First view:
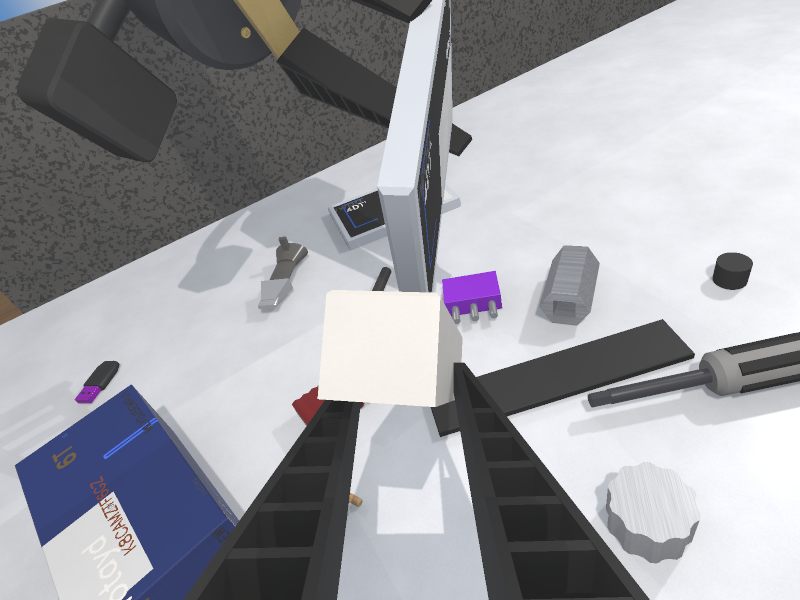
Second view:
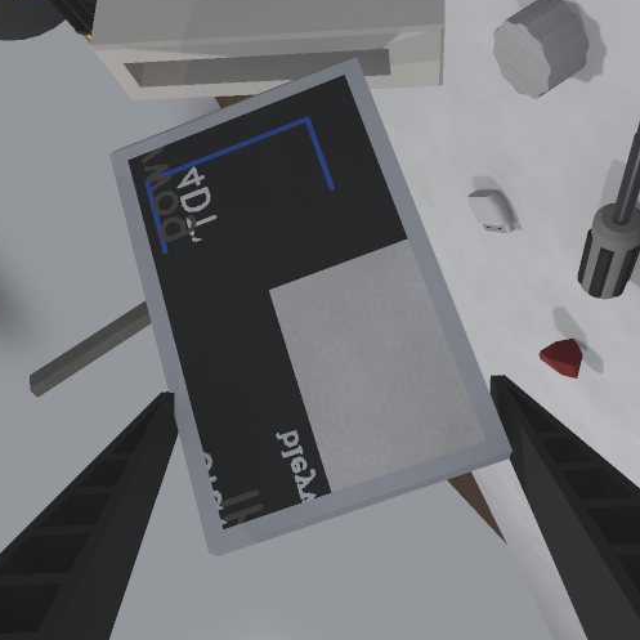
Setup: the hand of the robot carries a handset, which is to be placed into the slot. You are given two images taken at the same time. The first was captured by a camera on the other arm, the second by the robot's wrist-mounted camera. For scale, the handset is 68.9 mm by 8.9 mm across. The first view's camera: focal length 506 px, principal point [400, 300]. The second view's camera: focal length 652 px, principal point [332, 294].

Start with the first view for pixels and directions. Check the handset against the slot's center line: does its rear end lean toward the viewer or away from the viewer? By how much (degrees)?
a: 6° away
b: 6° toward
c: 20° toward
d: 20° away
d
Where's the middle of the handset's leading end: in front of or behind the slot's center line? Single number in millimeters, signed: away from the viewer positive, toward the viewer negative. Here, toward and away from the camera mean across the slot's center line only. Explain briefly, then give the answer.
The first view: leading end at [407, 271], slot at [410, 316]
The second view: leading end at [234, 110], slot at [257, 69]
Let g be the gap along the axis, d the offset away from the first view's camera, and s the offset to the right in the first view
s ≈ -1.5 mm
In the first view it looks 13.2 mm out along the axis: 0.99 g - 0.13 d = 13.2
In the second view it looks -4.9 mm across the axis (right is positive): 0.9 d + 0.45 s = -4.9
Solving: g = 12.7 mm, d = -4.7 mm
So: -4.7
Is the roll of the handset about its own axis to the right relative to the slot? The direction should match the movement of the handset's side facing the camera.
Yes
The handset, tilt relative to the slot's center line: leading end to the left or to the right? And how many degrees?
Left, 4°
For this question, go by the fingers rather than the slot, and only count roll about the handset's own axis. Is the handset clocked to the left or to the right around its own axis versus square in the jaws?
Right
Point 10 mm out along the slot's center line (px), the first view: [412, 283]
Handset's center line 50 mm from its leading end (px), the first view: [425, 148]
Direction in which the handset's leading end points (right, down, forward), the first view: [-0.13, 0.87, -0.48]
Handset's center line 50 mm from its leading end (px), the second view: [289, 281]
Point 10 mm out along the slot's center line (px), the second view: [254, 102]
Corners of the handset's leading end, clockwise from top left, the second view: [115, 150], [350, 57], [353, 70], [126, 160]
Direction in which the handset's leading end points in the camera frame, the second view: [-0.31, -0.91, 0.28]
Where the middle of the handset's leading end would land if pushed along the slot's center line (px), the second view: [238, 68]
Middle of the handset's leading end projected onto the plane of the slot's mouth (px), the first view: [405, 313]
